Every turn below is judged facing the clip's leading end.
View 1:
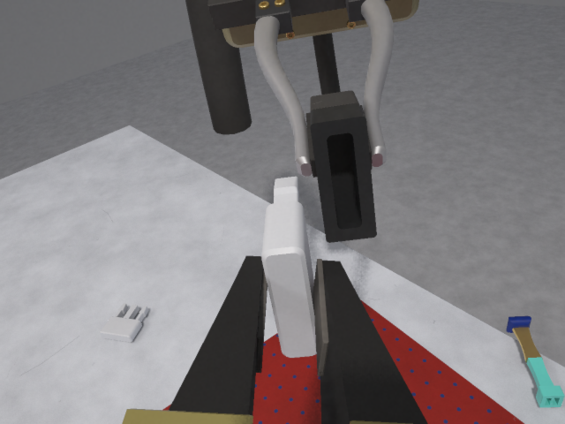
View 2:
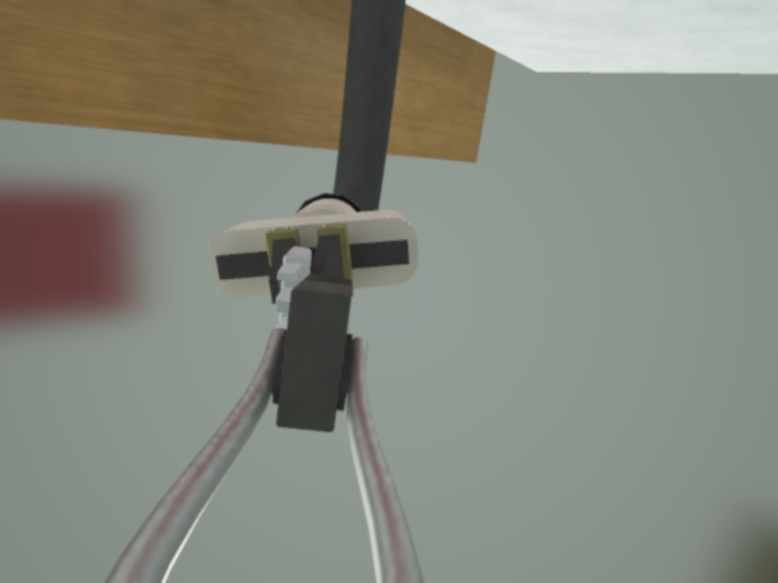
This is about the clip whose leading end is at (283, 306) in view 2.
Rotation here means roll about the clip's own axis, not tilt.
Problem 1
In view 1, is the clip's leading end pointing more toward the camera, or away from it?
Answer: Away

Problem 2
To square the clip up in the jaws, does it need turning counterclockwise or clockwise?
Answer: Counterclockwise

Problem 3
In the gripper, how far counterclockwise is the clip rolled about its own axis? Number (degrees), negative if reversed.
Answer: -12
